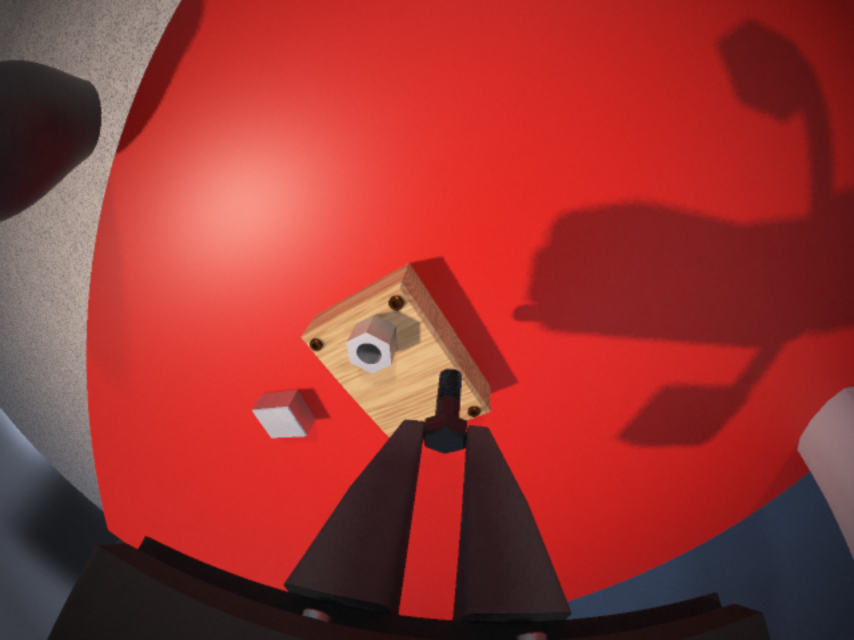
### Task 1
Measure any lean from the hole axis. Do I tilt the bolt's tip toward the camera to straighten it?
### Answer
No.

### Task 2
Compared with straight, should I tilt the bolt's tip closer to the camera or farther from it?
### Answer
Farther from the camera.

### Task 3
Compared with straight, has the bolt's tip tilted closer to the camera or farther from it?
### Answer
Closer to the camera.

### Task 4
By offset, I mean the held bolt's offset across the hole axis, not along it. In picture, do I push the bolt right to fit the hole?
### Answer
No
